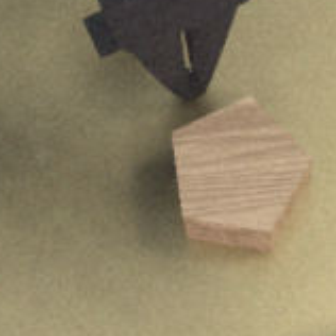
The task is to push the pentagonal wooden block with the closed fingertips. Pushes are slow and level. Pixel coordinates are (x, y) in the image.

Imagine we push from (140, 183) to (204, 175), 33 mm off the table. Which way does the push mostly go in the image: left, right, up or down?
right

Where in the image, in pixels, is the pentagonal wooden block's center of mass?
(239, 178)

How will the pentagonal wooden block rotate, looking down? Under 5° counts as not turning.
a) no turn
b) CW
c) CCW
a
